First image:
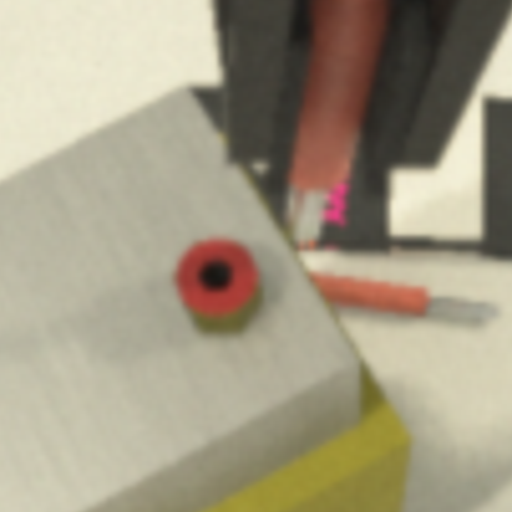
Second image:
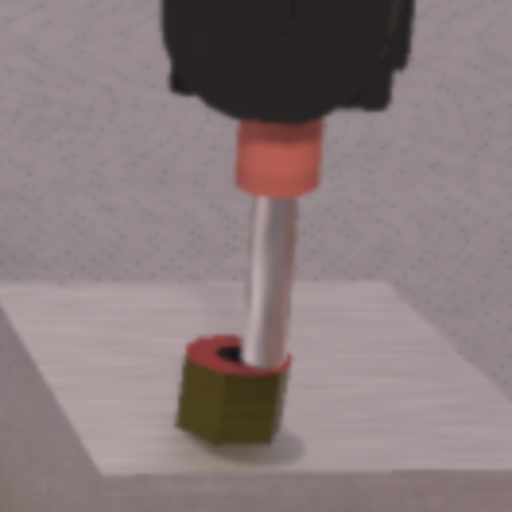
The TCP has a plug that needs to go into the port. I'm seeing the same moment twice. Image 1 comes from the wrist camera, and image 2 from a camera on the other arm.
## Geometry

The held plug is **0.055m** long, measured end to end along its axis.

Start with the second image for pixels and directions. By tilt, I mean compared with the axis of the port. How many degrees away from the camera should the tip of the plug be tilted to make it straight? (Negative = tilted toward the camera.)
-7°
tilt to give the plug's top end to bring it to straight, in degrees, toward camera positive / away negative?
-7°
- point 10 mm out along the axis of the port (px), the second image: (252, 258)
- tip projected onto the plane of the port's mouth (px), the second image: (257, 401)
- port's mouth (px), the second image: (238, 355)
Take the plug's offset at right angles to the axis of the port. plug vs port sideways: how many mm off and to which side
2 mm, right
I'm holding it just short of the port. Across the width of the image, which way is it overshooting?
To the right.
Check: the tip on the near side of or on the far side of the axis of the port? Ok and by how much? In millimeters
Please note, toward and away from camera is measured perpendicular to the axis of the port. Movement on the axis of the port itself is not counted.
near side, 11 mm
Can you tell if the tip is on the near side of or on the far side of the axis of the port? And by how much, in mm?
near side, 11 mm
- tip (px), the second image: (263, 362)
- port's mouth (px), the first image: (216, 275)
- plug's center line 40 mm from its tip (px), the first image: (337, 53)
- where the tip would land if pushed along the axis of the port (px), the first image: (303, 243)
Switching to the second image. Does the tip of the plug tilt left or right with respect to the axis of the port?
right
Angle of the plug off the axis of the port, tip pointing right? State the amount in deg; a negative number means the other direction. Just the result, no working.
+4
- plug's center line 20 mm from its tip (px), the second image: (278, 160)
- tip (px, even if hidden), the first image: (301, 229)
